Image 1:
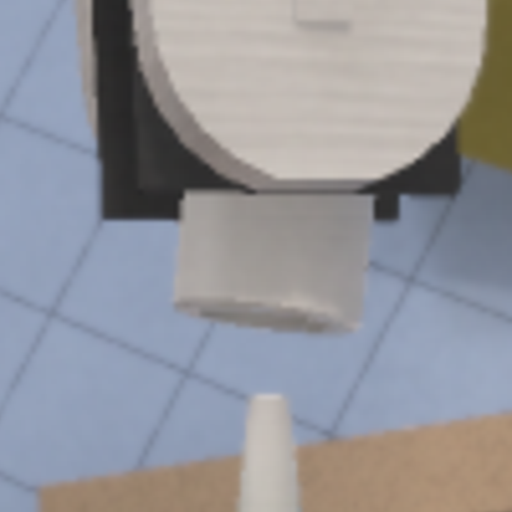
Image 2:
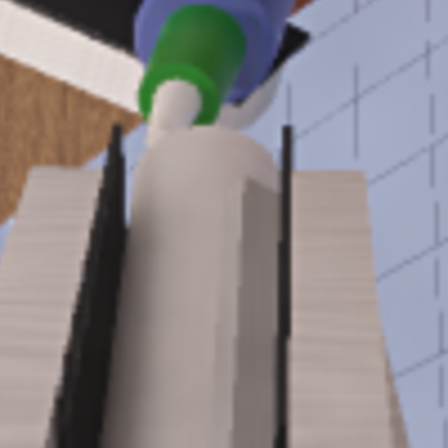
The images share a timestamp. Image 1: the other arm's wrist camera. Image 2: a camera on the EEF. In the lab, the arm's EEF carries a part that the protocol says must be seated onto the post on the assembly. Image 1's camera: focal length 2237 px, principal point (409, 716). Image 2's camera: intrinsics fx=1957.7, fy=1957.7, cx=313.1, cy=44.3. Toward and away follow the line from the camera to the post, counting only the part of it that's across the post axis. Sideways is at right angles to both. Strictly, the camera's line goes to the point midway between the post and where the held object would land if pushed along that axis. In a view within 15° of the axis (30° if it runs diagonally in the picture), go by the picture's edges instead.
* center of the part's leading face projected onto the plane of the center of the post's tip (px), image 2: (217, 158)
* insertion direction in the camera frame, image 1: [-0.01, 0.97, 0.22]
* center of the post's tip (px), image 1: (268, 396)
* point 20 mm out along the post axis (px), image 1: (265, 22)
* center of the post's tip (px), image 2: (160, 142)
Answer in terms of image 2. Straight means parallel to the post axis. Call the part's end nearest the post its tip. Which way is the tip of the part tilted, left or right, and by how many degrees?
Left, 10.0 degrees
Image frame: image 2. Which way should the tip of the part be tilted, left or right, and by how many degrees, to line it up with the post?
Right, 10.0 degrees
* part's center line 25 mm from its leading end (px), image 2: (190, 426)
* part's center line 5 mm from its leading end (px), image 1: (275, 233)
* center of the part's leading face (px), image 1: (266, 320)
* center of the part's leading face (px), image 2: (208, 183)
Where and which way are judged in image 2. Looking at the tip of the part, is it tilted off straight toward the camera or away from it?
Toward
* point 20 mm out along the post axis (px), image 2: (99, 281)
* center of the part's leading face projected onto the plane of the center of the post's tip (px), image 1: (267, 390)
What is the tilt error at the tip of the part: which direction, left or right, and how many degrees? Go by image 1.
Left, 6.5°
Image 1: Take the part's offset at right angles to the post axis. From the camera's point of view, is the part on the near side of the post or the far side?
The far side.
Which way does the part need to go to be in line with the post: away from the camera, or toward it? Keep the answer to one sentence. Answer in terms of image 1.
It needs to go toward the camera.
